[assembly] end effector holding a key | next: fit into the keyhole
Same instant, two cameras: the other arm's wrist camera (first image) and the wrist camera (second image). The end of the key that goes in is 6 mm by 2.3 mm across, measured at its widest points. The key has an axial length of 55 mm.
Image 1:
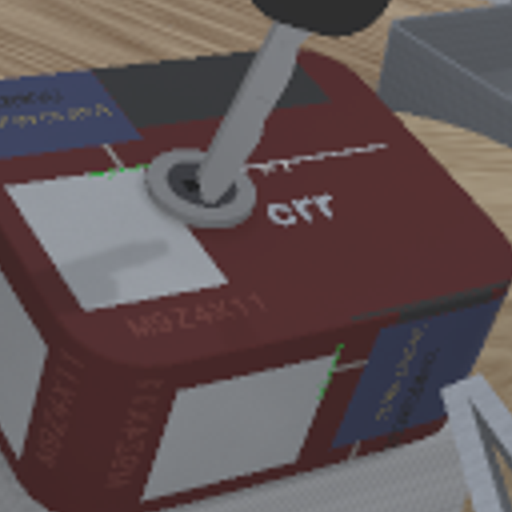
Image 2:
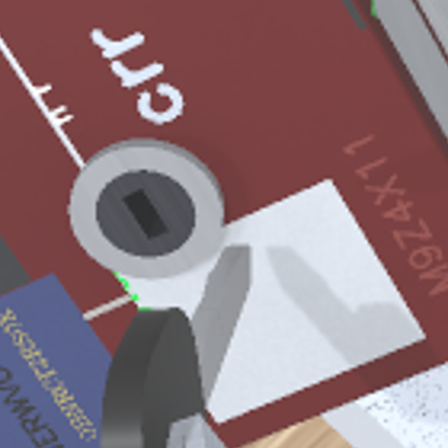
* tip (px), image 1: [207, 197]
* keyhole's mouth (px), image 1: [201, 184]
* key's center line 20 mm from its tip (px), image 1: [260, 94]
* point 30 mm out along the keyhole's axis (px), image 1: [246, 32]
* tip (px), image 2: [241, 252]
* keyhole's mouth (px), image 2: [145, 214]
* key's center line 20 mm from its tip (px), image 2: [210, 330]
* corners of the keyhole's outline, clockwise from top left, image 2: [121, 197], [141, 188], [169, 230], [149, 239]
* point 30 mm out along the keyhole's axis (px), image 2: [105, 373]
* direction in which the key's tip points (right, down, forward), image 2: [0.14, -0.20, 0.97]
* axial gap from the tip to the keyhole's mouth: 6.3 mm
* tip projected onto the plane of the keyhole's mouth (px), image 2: [245, 222]
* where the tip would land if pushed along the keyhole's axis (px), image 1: [197, 228]
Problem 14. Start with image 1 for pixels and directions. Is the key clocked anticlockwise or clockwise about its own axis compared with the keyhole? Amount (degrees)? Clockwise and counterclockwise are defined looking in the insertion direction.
20.8 degrees clockwise
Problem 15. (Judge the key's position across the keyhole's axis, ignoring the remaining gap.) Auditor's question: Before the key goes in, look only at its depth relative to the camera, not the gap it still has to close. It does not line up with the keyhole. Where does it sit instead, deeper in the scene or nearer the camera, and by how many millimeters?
Nearer the camera, 11.8 mm
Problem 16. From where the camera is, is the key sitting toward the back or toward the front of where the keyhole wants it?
front
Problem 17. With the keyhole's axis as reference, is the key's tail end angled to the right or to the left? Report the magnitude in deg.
9.0 degrees right
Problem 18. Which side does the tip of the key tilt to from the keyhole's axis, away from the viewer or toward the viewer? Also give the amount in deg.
6.6 degrees toward
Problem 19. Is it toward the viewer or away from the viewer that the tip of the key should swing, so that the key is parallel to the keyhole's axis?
away
